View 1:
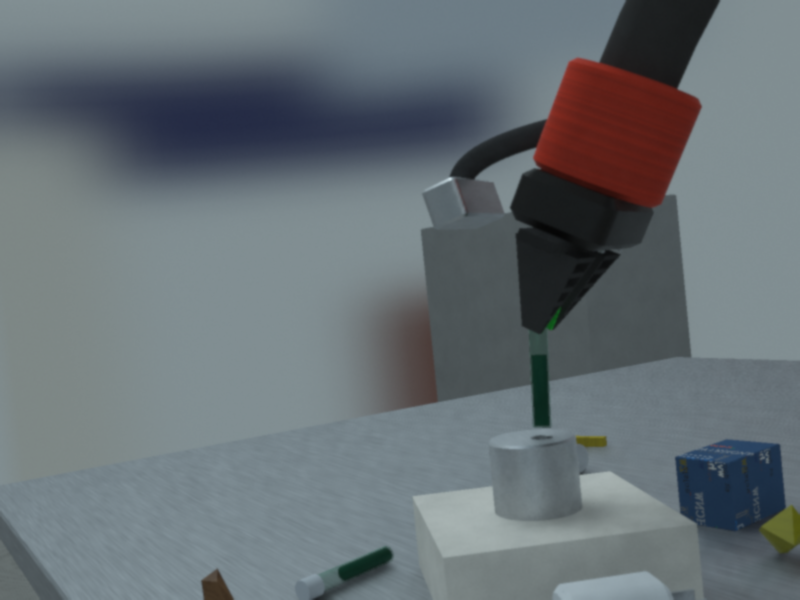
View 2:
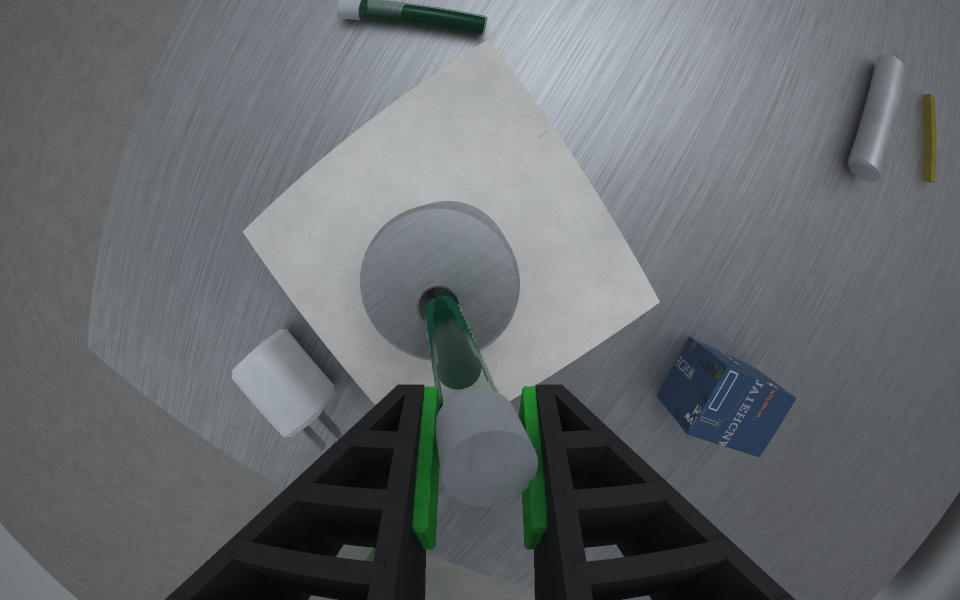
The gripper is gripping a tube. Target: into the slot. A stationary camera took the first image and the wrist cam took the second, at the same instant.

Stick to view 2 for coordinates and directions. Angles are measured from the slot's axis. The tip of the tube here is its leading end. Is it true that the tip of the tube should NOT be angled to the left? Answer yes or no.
yes
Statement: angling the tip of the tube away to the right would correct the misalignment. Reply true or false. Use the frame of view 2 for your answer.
true
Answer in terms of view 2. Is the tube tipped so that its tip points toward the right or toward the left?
Its tip points toward the left.
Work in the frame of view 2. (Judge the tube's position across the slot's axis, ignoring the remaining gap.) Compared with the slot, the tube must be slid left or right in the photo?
Left
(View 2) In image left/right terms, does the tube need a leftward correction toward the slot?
Yes
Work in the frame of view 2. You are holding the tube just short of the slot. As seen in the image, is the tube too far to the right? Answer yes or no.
Yes
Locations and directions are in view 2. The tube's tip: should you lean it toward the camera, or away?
toward
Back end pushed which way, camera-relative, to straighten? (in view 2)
Away from the camera.
